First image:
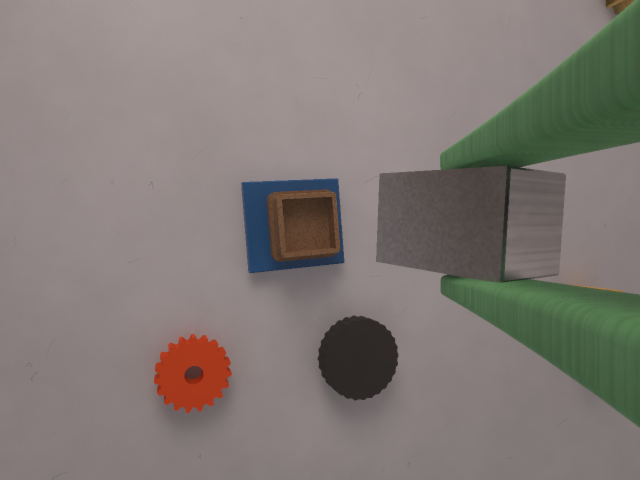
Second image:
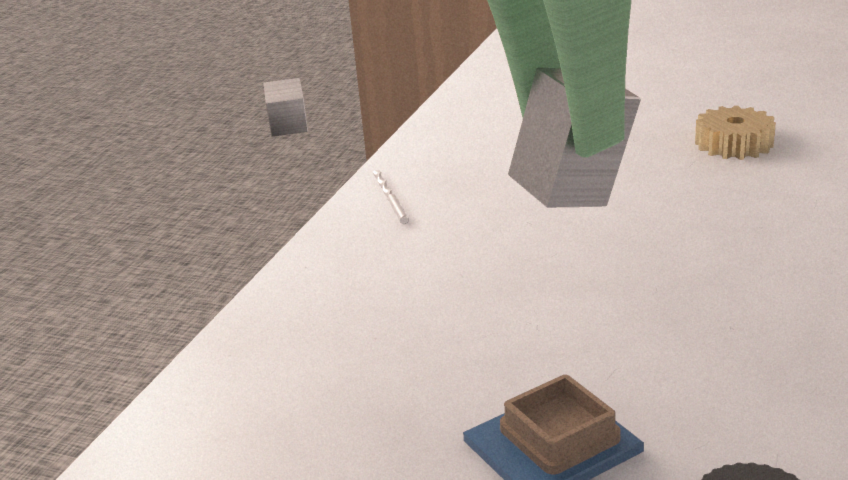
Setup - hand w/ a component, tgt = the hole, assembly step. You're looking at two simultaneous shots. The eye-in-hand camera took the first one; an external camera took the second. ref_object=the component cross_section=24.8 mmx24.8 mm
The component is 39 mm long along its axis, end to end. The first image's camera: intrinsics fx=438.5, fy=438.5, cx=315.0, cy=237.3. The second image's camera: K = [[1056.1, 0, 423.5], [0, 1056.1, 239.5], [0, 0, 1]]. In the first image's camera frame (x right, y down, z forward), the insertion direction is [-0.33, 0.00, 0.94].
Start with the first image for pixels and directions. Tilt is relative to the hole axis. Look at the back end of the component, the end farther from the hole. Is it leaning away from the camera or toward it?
Away
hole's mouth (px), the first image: [309, 224]
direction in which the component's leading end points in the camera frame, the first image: [-0.58, -0.08, 0.81]
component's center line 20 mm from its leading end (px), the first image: [464, 221]
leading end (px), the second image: [556, 191]
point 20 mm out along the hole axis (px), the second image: [558, 364]

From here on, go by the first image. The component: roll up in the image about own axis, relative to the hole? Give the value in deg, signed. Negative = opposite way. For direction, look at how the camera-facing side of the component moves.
4

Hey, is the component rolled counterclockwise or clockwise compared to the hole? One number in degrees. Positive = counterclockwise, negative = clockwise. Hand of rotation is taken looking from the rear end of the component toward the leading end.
-4
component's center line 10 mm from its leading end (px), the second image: [564, 164]

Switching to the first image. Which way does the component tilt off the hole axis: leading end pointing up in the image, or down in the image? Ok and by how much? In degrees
6 degrees up

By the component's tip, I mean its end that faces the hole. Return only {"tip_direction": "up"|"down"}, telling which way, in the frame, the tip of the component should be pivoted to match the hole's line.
{"tip_direction": "down"}
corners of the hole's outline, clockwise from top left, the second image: [510, 402], [565, 377], [608, 411], [552, 438]
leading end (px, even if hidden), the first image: [406, 218]
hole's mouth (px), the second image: [559, 407]
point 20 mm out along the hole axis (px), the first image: [323, 223]
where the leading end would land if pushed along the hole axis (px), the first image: [309, 226]
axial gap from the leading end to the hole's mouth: 92.4 mm
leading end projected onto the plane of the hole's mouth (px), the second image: [559, 408]

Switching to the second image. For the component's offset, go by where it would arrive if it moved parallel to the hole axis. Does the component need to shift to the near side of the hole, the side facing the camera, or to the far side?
far
